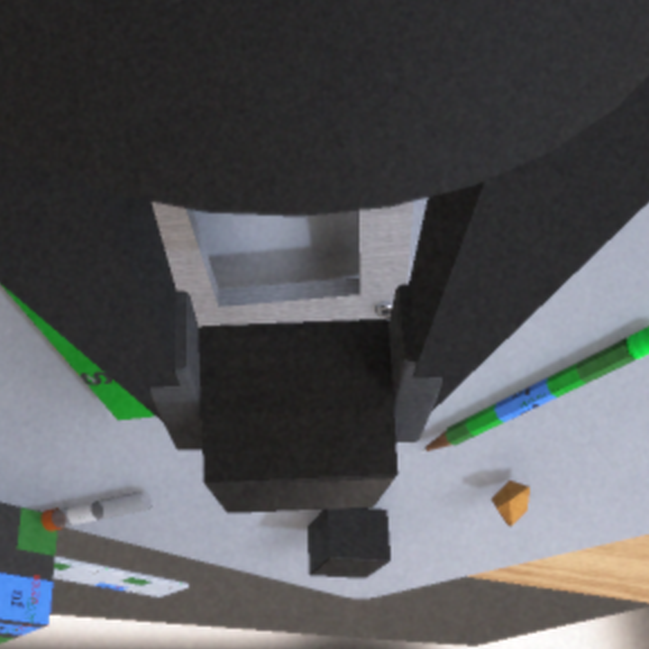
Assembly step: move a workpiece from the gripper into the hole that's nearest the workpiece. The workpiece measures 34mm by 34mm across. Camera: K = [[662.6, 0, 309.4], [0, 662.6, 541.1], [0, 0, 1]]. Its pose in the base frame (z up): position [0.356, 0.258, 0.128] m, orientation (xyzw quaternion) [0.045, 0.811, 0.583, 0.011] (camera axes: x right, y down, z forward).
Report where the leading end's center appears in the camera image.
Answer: (294, 356)

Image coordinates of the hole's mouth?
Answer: (279, 248)

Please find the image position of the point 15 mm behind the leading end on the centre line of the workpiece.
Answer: (297, 428)

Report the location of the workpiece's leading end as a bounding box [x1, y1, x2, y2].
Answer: [202, 318, 384, 386]

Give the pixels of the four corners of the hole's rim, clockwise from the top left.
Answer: (180, 191), (358, 173), (360, 294), (218, 307)

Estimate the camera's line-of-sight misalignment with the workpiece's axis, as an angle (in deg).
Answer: 69

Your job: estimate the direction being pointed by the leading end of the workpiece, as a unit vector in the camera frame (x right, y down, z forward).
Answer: [-0.05, -0.99, 0.10]

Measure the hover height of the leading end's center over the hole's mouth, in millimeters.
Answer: 35.7

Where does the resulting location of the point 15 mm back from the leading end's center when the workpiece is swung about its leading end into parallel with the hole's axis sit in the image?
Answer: (296, 421)

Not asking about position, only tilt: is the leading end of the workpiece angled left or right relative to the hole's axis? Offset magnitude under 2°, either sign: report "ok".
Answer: ok

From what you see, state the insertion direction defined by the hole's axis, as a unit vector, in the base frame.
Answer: [0.00, 0.00, -1.00]

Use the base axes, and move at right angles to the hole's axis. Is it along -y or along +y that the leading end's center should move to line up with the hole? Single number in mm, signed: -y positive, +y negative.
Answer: -8.7

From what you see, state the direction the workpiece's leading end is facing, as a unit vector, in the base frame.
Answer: [0.00, -0.22, -0.97]

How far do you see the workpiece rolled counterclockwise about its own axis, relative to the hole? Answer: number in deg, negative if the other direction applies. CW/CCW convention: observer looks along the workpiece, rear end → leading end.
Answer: -5

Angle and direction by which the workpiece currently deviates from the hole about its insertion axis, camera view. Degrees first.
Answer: 5° clockwise

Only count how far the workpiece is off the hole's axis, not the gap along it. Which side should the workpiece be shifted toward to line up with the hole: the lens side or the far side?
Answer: the far side

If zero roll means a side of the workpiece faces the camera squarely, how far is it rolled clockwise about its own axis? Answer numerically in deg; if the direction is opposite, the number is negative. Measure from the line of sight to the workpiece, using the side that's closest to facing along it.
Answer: +1

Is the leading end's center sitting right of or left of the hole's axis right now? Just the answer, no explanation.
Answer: Right

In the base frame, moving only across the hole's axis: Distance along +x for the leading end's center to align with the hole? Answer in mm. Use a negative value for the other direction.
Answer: +3.4

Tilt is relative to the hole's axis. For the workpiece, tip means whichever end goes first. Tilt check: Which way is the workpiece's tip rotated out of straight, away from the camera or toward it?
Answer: The tip is rotated 13° toward the camera.

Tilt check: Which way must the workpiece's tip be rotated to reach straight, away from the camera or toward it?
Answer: The tip must be rotated 13° away from the camera.
